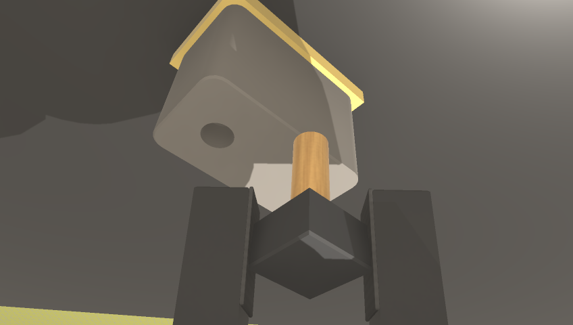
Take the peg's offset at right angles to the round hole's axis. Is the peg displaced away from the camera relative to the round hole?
No
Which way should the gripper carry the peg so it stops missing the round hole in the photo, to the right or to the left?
It should carry it to the left.
